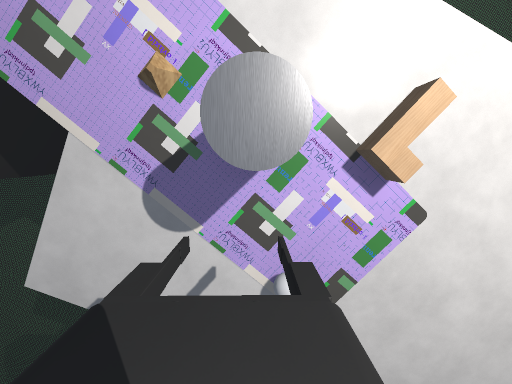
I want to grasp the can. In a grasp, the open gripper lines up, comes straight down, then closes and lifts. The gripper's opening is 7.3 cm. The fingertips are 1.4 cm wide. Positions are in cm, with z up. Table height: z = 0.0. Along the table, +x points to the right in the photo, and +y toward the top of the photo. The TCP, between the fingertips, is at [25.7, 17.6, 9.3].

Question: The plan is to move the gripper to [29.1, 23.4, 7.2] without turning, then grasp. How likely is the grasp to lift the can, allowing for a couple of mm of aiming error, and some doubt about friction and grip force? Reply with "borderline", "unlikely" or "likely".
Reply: unlikely

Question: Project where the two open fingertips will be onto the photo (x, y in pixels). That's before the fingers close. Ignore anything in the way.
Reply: [231, 171] and [314, 171]

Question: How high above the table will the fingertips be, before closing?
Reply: 7.2 cm
